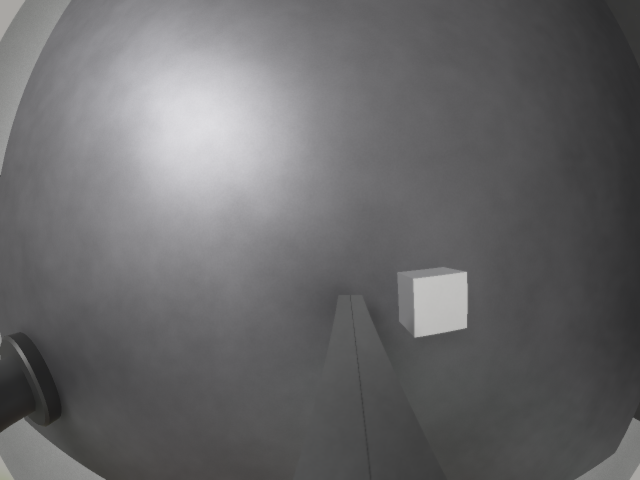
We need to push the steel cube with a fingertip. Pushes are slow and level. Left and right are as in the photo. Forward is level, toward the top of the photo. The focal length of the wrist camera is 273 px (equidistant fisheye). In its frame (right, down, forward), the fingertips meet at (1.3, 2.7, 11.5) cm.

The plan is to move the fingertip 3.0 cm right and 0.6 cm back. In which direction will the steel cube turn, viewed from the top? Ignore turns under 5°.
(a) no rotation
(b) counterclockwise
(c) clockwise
b

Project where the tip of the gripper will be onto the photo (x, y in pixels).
(415, 313)

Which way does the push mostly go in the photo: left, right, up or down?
right

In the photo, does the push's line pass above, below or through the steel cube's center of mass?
Below it

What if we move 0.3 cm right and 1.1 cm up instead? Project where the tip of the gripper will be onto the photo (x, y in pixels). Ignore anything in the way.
(359, 309)
